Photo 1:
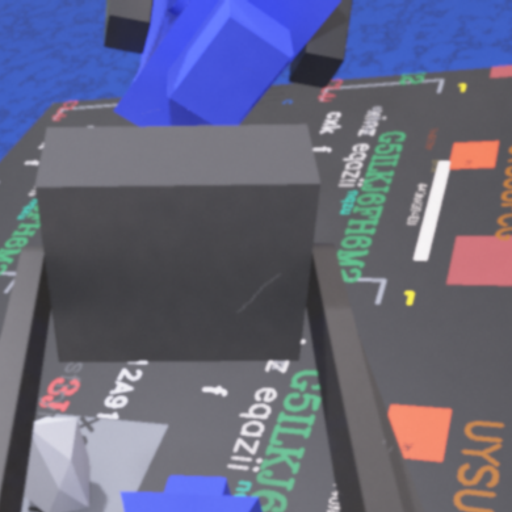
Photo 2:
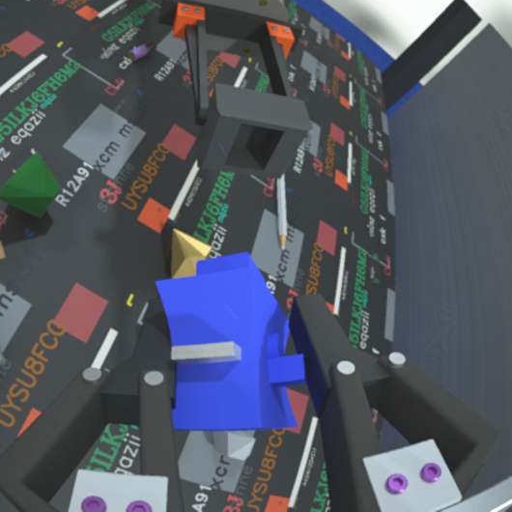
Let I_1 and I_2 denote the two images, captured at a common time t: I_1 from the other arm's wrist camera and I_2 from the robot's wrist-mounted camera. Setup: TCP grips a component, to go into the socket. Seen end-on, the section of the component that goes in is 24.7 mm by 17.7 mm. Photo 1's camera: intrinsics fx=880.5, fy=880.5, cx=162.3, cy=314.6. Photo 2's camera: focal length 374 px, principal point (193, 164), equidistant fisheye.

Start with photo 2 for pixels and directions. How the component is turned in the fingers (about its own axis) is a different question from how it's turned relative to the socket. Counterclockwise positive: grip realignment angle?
-23°
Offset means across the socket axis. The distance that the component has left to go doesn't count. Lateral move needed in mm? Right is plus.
12 mm
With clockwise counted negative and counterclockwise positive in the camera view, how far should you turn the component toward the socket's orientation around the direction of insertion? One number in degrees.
-35°
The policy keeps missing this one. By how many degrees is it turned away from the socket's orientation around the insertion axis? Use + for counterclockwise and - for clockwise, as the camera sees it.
35°
